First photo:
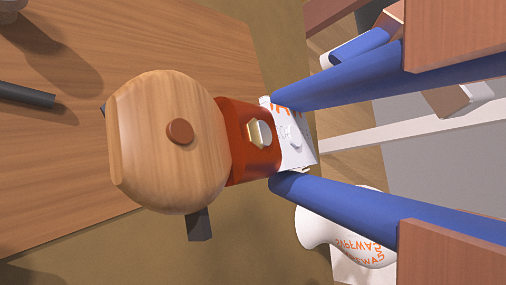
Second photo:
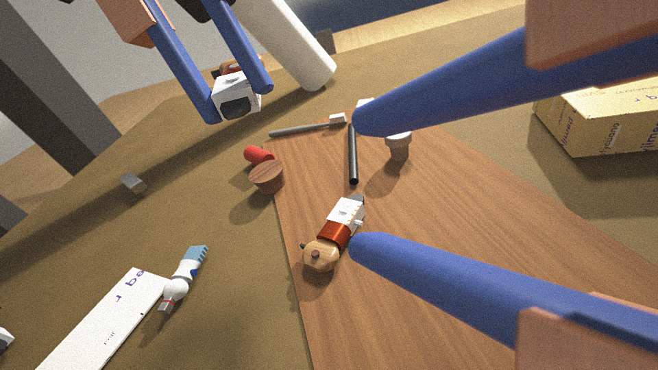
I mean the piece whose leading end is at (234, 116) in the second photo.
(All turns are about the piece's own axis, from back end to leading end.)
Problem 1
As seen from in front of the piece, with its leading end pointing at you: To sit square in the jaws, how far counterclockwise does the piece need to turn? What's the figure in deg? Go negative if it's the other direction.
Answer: +17

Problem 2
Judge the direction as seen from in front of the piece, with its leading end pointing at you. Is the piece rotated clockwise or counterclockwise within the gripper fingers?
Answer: clockwise

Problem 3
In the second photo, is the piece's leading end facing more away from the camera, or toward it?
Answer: toward

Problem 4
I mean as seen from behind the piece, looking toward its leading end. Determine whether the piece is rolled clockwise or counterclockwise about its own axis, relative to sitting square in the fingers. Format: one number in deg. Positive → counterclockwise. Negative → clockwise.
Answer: +17
